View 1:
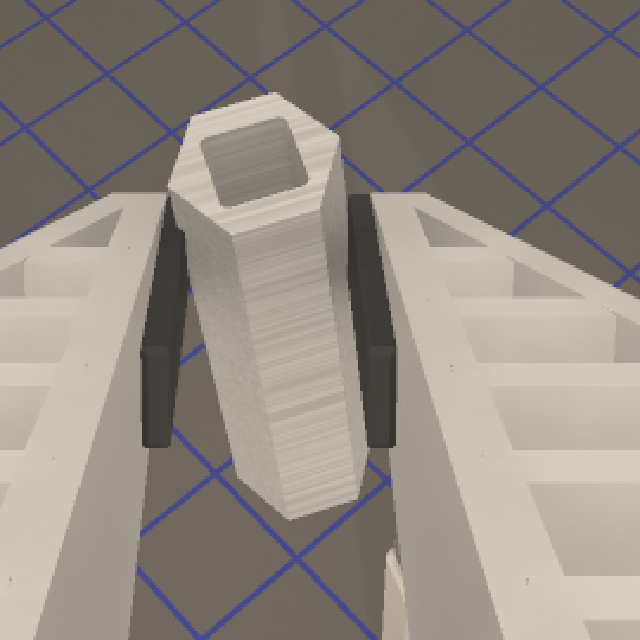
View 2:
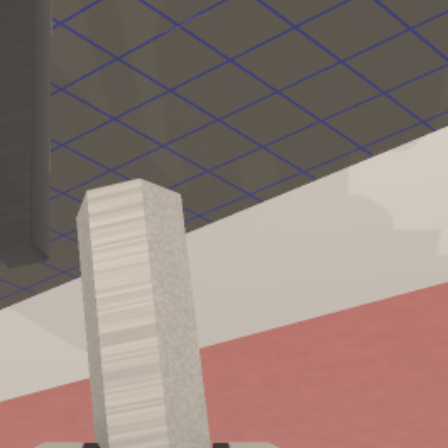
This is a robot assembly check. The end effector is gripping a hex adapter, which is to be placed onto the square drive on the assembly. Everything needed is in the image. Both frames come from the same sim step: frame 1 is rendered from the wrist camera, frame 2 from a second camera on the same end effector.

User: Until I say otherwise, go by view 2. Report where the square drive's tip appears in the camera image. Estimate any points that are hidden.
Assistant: [18, 257]

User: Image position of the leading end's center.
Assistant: [127, 204]

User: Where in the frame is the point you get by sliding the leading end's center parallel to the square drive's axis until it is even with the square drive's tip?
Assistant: [127, 200]

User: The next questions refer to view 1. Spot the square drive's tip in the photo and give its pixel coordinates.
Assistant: [451, 317]

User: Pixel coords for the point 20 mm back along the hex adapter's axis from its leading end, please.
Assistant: [286, 346]

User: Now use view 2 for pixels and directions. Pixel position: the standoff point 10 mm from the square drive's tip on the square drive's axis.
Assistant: [17, 327]

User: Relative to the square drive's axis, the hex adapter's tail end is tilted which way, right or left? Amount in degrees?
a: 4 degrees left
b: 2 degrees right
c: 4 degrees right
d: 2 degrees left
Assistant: c

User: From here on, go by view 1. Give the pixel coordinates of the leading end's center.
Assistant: [305, 457]

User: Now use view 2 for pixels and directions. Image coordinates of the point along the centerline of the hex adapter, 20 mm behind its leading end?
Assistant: [143, 358]

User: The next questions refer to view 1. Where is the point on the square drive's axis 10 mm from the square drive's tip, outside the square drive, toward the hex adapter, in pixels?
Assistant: [456, 260]

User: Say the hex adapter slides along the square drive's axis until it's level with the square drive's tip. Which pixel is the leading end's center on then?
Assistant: [305, 459]

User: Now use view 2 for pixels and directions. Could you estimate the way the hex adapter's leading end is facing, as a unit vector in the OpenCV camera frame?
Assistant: [-0.10, -0.92, 0.37]

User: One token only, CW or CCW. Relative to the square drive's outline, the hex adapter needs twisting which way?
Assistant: CCW

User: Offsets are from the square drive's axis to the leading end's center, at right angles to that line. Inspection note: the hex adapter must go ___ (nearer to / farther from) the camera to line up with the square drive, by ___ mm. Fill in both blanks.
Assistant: Farther from, 16.2 mm

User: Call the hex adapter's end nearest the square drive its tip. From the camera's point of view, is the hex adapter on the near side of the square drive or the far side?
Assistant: The near side.
